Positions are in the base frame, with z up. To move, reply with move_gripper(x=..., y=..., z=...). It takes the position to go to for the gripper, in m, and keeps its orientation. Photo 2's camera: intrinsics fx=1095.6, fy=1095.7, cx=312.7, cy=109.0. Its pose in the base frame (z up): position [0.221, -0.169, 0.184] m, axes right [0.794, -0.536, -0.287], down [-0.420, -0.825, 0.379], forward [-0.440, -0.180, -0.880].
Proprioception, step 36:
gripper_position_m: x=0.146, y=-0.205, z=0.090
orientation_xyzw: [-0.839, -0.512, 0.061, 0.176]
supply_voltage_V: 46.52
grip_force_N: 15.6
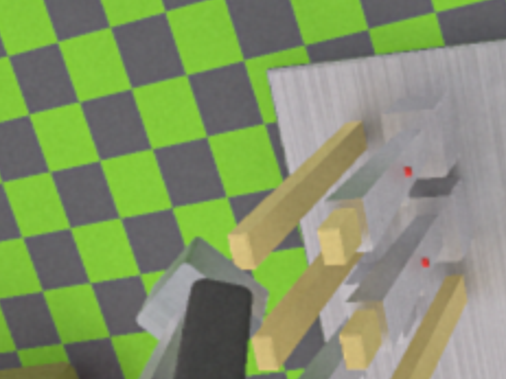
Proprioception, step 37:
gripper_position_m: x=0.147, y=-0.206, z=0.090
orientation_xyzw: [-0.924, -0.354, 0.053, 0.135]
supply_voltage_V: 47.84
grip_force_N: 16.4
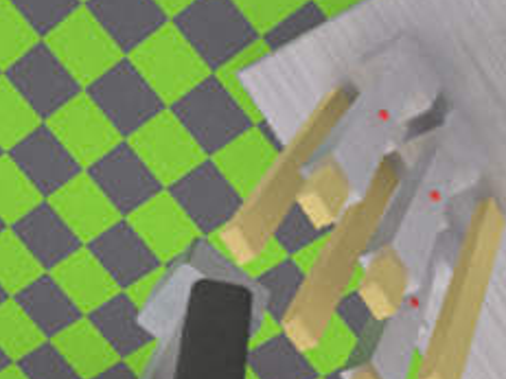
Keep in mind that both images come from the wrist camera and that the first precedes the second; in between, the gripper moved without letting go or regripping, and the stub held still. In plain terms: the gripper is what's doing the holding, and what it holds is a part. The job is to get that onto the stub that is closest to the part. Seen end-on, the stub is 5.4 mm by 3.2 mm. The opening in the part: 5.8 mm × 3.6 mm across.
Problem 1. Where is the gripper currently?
x=0.147, y=-0.206, z=0.090

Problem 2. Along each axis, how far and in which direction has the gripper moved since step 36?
x=0.001, y=-0.001, z=0.000

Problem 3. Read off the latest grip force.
16.4 N

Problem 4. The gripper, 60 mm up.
move_gripper(x=0.147, y=-0.206, z=0.150)

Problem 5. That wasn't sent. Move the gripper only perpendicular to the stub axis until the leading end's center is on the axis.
move_gripper(x=0.146, y=-0.206, z=0.090)
